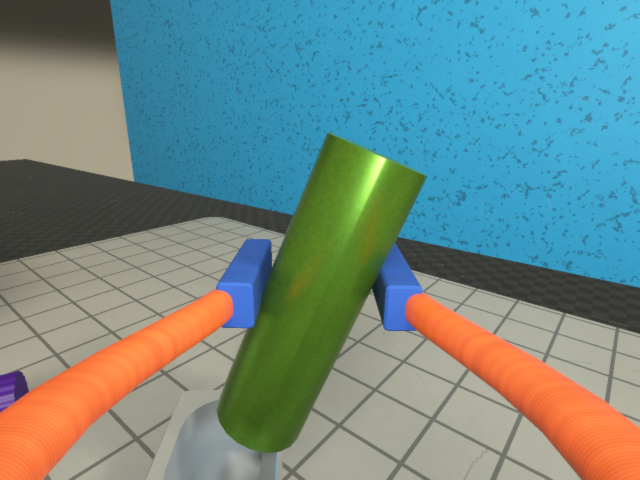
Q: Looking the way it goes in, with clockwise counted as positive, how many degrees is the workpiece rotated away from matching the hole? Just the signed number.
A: +4
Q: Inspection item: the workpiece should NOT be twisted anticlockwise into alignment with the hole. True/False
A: False
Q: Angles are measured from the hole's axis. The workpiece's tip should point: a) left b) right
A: b
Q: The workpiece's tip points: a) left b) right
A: a
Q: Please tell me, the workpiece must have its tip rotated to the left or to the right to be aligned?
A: To the right.
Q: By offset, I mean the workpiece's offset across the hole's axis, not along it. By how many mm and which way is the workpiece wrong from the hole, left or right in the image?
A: 12.3 mm right
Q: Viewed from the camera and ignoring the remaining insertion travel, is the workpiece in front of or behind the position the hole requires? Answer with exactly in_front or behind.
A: behind
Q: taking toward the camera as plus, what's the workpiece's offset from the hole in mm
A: -6.8 mm
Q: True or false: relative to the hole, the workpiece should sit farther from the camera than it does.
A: False
